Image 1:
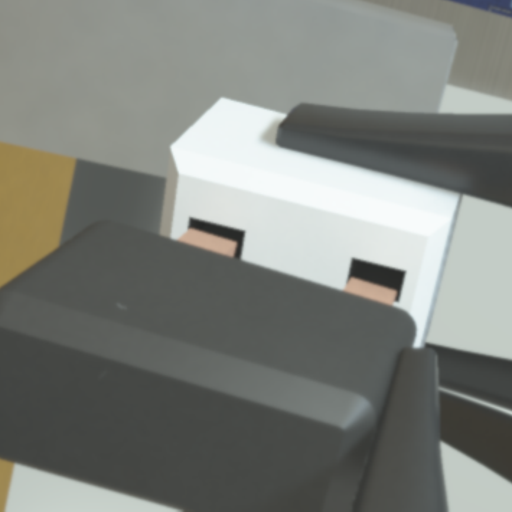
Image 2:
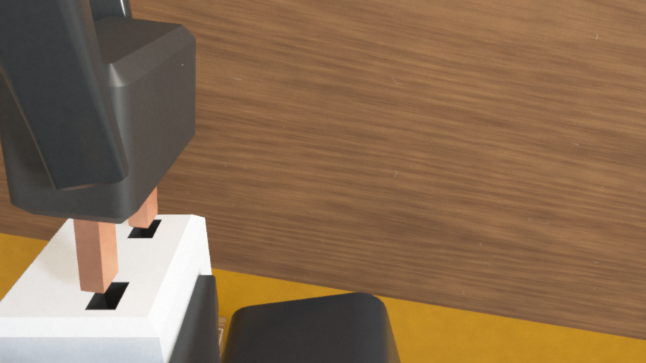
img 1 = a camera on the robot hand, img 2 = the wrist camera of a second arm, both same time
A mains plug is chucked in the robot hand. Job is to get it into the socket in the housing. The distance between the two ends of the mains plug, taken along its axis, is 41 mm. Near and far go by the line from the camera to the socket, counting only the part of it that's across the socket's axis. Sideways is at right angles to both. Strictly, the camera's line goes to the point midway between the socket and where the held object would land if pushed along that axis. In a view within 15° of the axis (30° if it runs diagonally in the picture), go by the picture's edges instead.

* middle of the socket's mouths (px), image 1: [295, 260]
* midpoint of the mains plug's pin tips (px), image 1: [291, 271]
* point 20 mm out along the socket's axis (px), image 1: [245, 342]
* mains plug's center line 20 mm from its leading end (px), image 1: [236, 339]
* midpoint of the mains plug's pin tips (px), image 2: [124, 249]
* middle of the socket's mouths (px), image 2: [128, 258]
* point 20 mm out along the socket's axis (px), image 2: [109, 167]
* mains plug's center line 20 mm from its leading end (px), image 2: [118, 154]
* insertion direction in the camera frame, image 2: [0.00, 0.89, 0.46]
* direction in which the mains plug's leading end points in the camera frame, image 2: [-0.11, 0.90, 0.42]
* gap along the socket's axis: 2.5 mm
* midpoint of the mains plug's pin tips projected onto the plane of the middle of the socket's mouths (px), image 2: [126, 259]
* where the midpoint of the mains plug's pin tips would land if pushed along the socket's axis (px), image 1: [297, 262]
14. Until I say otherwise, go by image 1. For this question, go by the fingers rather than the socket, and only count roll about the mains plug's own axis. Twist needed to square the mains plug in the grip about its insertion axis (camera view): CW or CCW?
CCW
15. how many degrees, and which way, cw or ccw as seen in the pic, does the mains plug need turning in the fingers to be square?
16° ccw
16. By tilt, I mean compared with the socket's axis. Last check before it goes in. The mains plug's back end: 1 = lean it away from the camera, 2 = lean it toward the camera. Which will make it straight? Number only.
1
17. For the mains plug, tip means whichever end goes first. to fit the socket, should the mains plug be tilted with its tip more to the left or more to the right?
left
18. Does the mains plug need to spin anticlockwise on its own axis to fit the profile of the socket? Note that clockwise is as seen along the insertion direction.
yes
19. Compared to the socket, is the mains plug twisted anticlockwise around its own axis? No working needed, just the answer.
no
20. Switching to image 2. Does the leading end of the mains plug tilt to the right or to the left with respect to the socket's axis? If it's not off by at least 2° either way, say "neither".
left
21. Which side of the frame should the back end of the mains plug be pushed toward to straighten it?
Left
